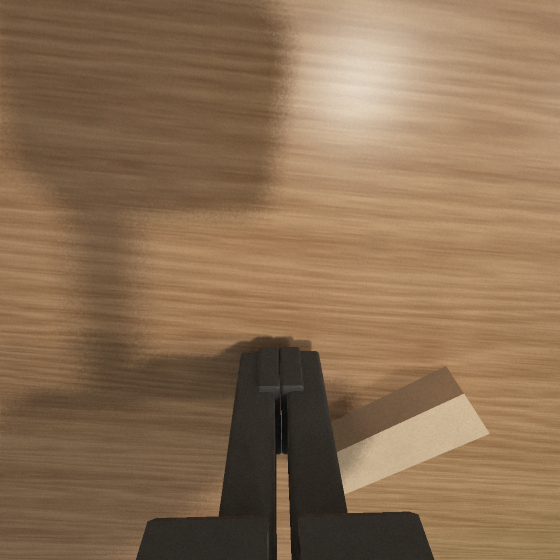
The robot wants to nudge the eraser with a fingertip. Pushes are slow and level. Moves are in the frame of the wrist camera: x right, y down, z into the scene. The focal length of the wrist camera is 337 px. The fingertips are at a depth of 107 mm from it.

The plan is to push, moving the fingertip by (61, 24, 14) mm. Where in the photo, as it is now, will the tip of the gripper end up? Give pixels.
(452, 437)

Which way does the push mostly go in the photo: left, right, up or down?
right

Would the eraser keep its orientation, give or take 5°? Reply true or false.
false
